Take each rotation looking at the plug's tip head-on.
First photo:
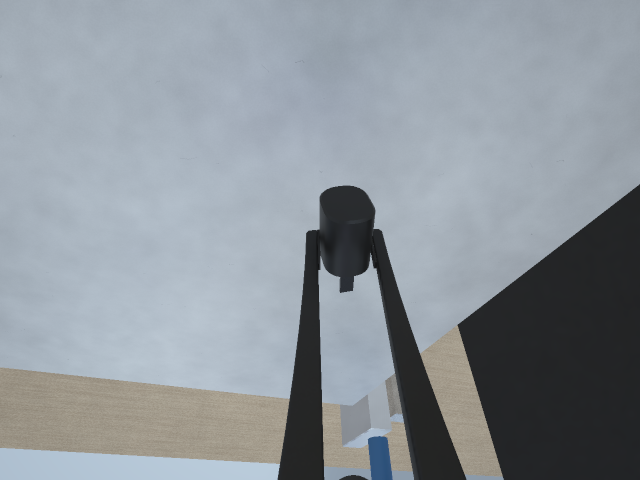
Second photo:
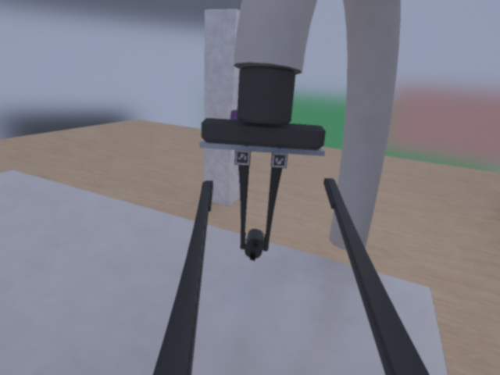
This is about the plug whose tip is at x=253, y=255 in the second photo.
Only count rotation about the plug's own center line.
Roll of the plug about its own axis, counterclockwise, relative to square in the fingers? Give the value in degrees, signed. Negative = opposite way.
-11
